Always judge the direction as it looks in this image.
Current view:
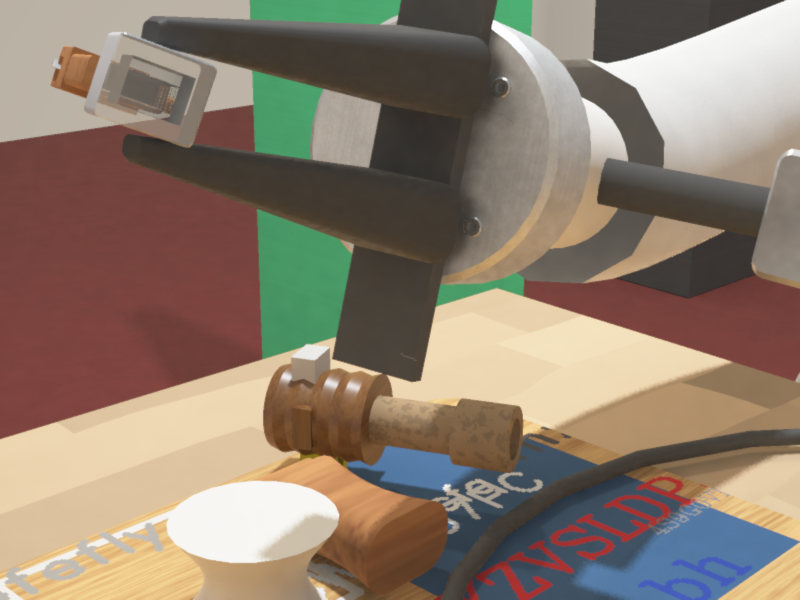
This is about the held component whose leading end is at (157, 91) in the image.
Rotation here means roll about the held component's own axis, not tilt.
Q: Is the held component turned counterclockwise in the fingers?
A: no
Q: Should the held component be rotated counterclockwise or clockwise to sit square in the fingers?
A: counterclockwise
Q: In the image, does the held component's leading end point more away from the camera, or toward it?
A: toward
